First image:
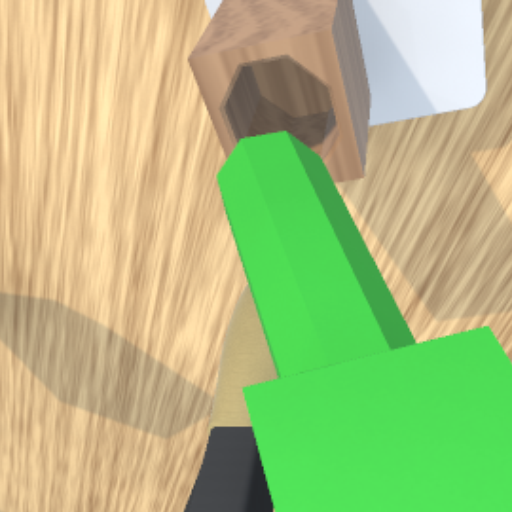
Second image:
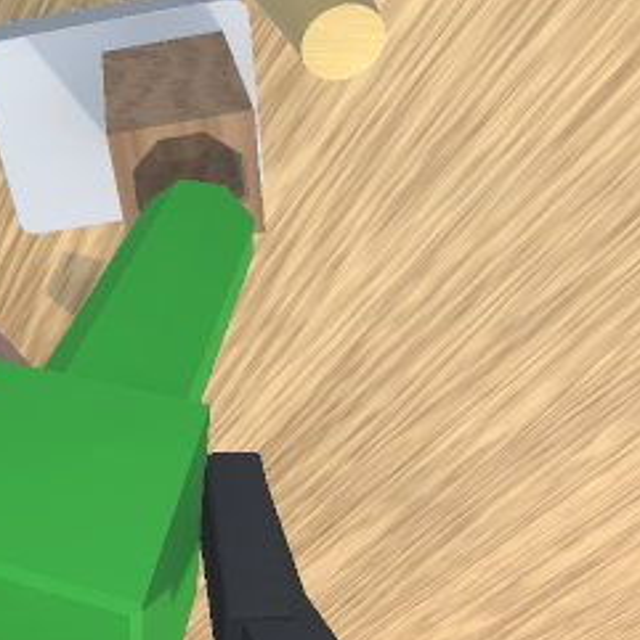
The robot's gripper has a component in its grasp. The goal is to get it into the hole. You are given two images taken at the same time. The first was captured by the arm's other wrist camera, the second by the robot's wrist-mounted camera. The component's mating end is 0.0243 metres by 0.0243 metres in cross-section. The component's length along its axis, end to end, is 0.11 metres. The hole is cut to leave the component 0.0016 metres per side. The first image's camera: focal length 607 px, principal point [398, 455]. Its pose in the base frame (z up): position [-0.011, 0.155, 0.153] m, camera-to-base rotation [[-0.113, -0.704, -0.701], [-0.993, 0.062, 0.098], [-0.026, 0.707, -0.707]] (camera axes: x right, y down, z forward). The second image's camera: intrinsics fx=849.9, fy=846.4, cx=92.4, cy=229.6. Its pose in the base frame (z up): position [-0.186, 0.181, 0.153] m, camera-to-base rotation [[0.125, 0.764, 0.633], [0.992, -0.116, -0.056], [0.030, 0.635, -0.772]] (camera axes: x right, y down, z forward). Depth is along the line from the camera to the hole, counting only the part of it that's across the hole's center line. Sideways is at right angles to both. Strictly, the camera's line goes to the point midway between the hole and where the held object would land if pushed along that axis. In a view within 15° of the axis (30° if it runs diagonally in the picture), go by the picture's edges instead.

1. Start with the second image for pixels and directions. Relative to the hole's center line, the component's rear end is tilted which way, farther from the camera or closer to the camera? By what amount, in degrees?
closer, 8.3 deg

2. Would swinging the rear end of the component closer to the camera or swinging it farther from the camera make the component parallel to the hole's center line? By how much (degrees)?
farther, 8.3 deg

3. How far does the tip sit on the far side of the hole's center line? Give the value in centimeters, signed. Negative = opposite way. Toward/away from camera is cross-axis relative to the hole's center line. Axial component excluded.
-0.34

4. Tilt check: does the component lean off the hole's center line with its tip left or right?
right

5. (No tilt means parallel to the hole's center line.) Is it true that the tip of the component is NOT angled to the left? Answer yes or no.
yes
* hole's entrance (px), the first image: [282, 122]
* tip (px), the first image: [273, 186]
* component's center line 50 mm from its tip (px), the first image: [330, 326]
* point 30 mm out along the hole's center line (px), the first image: [265, 180]
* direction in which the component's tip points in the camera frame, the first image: [-0.33, -0.77, 0.54]
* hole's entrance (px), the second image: [188, 185]
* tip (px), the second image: [199, 231]
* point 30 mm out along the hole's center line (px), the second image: [203, 253]
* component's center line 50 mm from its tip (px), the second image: [134, 364]
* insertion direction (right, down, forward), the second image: [-0.01, -0.55, 0.84]
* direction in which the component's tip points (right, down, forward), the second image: [0.33, -0.47, 0.82]
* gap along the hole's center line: 2.61 cm
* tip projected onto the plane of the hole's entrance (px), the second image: [187, 173]
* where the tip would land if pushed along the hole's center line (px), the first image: [286, 136]

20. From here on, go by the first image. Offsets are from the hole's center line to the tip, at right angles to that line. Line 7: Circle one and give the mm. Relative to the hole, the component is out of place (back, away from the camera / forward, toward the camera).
Back, away from the camera, 2.9 mm

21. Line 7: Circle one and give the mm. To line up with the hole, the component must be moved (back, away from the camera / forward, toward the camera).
Forward, toward the camera, 2.9 mm
